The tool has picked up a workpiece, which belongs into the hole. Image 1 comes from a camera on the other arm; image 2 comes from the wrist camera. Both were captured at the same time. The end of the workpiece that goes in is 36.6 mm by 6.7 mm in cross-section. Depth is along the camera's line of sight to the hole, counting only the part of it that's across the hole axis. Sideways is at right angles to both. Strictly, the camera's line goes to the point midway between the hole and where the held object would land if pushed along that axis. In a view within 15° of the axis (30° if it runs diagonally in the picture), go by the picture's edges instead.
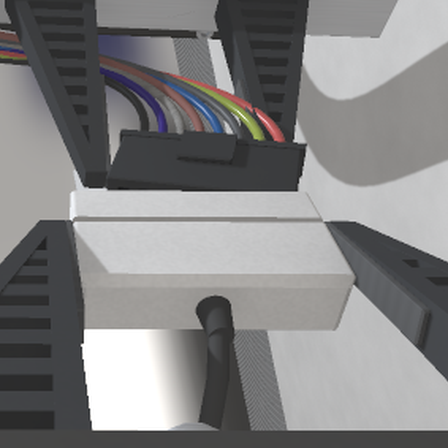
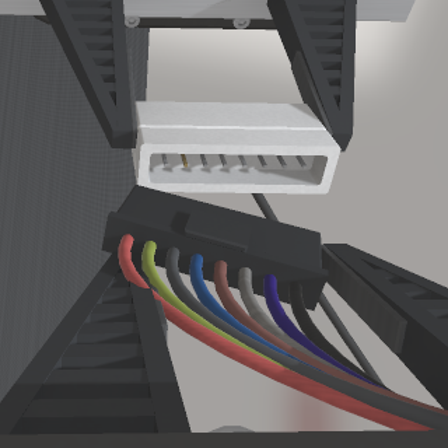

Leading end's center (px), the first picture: (196, 199)
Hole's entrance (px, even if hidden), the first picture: (185, 218)
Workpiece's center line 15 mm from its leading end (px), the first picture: (208, 156)
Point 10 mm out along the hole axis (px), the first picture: (176, 187)
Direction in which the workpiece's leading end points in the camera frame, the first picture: [-0.31, 0.66, -0.68]
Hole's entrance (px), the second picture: (237, 169)
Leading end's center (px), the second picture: (221, 222)
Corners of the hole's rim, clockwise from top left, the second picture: (150, 153), (328, 155), (320, 185), (147, 182)
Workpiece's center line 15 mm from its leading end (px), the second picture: (210, 256)
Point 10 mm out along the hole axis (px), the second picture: (247, 193)
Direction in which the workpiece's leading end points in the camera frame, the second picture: [0.31, -0.45, 0.84]
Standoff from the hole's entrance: 13.2 mm
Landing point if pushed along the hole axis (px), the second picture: (209, 188)
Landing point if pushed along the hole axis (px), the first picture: (210, 239)

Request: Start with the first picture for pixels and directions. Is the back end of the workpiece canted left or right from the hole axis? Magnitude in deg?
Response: Right, 20°

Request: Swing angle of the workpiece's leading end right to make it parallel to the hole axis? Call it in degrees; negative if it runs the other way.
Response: 20

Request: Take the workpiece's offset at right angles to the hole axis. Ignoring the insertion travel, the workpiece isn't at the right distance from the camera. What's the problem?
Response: It's too far from the camera.

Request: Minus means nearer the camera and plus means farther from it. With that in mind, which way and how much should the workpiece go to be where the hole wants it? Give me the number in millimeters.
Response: -6.2 mm

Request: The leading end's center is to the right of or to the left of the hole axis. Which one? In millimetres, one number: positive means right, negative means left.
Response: 3.0

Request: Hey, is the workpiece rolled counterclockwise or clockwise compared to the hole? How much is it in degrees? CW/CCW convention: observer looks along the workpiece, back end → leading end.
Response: Clockwise, 6°

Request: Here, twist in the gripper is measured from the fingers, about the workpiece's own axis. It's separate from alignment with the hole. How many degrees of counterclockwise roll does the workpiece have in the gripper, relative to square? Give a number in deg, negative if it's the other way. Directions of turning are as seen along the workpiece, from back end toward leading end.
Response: -9

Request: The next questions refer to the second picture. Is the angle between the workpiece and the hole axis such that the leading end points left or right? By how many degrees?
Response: Right, 13°

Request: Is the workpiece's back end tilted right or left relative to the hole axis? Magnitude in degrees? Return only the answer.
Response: Left, 13°
